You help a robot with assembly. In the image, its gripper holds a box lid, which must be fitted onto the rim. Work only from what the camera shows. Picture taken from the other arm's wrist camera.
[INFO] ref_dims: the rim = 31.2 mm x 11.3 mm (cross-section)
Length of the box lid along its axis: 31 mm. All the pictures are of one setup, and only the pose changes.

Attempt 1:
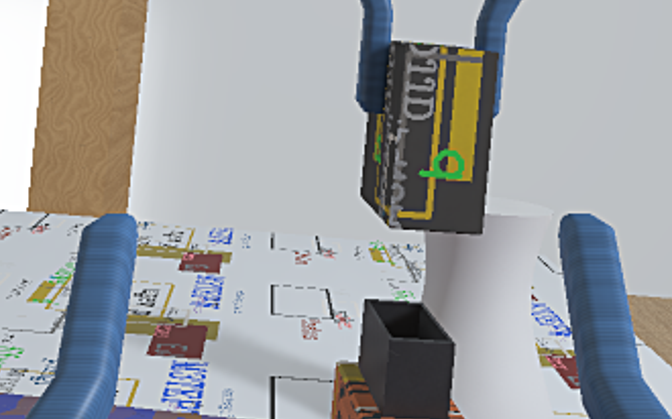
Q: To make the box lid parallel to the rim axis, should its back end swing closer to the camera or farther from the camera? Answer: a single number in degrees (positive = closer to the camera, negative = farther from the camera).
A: 0

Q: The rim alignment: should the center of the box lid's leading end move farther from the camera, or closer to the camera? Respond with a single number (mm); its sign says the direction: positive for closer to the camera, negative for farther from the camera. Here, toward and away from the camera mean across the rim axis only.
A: 0.0

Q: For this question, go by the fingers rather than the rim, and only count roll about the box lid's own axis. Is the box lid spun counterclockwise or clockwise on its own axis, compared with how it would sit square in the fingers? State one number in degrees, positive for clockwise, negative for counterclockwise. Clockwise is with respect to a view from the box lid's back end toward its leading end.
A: 0

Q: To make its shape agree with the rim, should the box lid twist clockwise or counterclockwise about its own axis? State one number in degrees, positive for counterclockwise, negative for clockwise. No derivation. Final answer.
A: 0
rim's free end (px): (407, 319)
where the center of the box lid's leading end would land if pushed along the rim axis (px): (407, 319)
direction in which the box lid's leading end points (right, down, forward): [-0.09, 1.00, -0.03]
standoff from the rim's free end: 18.8 mm

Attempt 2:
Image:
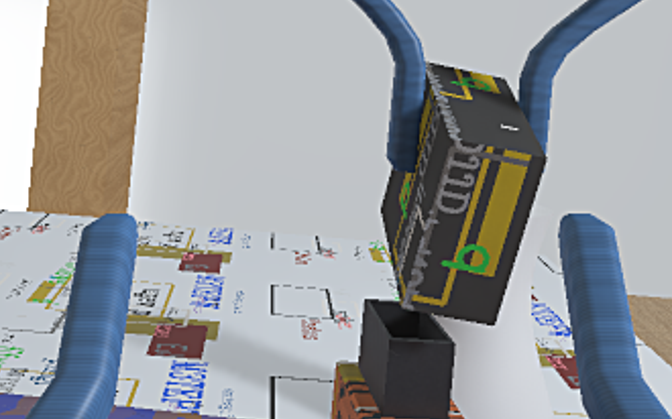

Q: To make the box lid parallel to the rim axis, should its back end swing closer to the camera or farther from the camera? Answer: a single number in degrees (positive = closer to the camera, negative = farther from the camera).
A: -16

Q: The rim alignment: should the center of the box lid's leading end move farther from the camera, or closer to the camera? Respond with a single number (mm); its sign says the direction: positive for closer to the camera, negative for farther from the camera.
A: -4.6

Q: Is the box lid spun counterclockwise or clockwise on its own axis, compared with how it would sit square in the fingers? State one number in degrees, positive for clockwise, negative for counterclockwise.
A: +1

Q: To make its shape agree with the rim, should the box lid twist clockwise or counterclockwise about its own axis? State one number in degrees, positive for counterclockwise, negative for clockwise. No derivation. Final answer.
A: 0
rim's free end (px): (407, 319)
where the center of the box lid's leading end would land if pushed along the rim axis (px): (427, 328)
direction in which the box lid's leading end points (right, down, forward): [-0.24, 0.94, 0.26]
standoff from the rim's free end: 11.1 mm

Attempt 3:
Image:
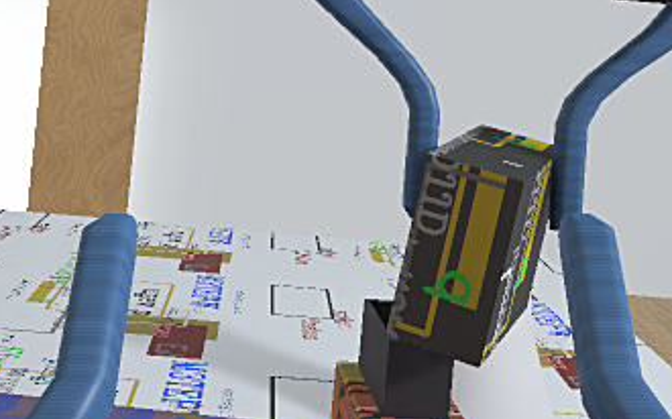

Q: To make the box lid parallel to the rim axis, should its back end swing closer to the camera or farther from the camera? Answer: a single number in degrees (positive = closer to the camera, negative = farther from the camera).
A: -7

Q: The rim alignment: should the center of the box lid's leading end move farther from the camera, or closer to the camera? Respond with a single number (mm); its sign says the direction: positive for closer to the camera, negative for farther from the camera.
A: -9.7

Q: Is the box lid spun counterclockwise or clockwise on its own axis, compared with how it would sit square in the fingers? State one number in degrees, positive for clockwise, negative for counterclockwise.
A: +23

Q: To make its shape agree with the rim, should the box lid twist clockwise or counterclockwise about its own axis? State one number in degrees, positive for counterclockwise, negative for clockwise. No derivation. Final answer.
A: +26
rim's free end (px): (407, 319)
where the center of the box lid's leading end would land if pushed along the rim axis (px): (458, 338)
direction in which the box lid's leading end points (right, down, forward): [-0.22, 0.97, 0.10]
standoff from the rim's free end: 2.9 mm

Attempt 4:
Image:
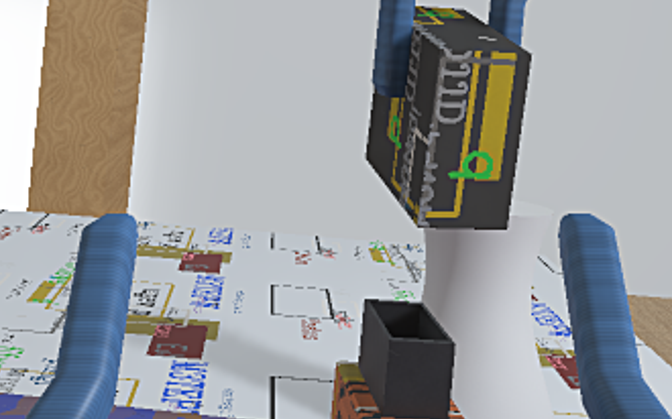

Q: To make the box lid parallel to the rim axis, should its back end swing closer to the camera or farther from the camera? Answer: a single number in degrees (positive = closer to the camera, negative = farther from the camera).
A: -11

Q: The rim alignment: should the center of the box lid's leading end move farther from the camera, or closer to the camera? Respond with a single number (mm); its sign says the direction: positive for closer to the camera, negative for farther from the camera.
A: +0.7

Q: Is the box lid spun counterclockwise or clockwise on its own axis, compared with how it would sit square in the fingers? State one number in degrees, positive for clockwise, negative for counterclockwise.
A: +9

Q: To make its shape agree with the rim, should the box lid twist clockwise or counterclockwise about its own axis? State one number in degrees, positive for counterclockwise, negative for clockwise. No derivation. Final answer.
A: -7
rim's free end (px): (407, 319)
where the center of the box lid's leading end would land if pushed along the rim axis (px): (419, 320)
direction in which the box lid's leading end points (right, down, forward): [-0.11, 0.98, 0.17]
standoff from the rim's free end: 22.9 mm

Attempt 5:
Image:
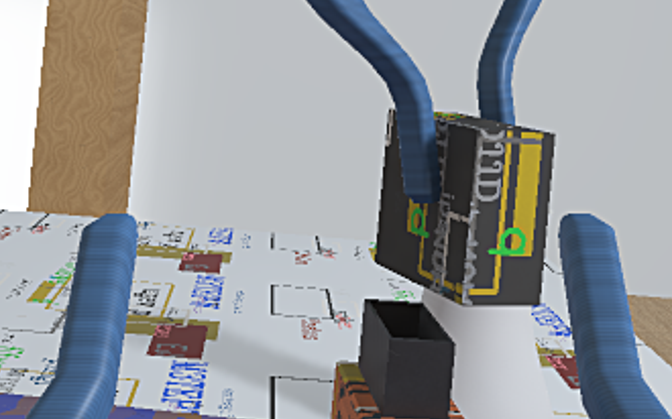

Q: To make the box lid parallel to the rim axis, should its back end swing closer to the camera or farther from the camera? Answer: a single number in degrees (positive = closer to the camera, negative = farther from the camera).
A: 0

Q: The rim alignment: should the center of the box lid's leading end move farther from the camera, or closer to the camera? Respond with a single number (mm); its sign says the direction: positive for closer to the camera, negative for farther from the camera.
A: +11.4

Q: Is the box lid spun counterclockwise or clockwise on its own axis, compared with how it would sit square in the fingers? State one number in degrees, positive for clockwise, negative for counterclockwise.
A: +27

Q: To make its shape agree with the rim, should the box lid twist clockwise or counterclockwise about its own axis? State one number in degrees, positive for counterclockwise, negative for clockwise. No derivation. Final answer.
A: -17
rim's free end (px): (407, 319)
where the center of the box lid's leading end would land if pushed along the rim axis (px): (450, 311)
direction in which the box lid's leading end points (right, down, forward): [-0.09, 1.00, -0.03]
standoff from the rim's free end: 5.2 mm

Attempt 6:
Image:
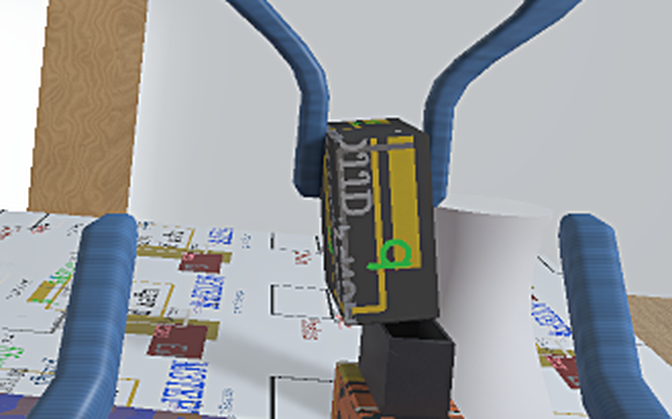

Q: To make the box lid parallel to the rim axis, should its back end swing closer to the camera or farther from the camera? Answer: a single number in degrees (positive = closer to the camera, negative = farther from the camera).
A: -1

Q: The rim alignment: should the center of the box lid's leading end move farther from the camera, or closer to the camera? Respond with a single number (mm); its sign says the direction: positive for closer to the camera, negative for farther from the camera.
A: -0.3

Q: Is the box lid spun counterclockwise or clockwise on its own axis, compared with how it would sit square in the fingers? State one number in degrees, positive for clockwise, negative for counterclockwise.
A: 0

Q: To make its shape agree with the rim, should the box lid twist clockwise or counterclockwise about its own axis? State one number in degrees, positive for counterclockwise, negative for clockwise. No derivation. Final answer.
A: +1
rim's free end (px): (407, 319)
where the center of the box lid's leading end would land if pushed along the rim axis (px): (376, 317)
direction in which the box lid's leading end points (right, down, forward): [0.06, 1.00, -0.02]
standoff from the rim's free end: 3.2 mm

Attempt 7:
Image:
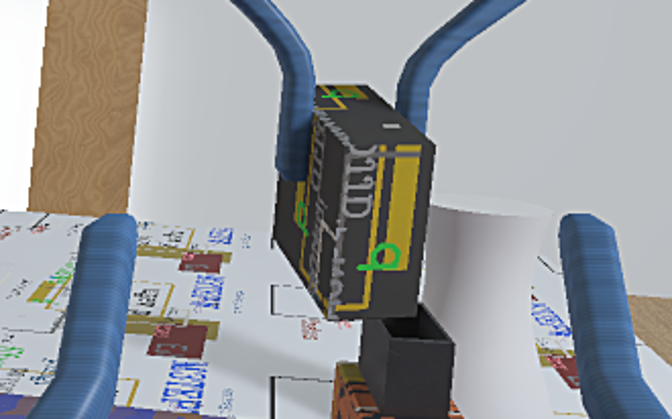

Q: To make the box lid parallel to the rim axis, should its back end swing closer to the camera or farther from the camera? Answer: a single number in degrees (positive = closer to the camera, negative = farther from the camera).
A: -12

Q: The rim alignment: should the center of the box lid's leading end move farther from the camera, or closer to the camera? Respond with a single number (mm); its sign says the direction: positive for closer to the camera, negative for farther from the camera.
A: +0.4

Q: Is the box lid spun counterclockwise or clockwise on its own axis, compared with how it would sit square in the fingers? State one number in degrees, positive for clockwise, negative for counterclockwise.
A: 0

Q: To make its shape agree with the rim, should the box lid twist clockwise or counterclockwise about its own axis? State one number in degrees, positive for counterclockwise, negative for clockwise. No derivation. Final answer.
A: -12
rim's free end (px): (407, 319)
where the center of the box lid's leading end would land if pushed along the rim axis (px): (336, 312)
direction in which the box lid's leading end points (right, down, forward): [-0.10, 0.98, 0.19]
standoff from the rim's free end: 6.6 mm

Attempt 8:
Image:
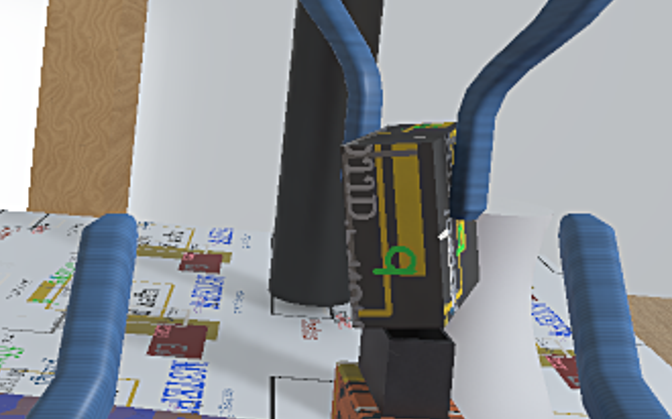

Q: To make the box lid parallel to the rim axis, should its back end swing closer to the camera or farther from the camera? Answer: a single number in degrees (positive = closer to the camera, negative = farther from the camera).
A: -1

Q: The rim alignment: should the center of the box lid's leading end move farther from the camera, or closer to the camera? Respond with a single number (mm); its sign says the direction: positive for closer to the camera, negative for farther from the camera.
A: +0.4

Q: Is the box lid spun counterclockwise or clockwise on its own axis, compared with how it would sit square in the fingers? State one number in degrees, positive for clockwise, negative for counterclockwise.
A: -32

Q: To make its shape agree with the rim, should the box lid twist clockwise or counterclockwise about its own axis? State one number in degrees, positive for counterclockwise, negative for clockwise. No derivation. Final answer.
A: +22
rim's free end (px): (407, 319)
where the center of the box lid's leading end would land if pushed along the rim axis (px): (418, 320)
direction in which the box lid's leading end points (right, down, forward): [0.07, 1.00, -0.02]
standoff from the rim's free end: 3.1 mm
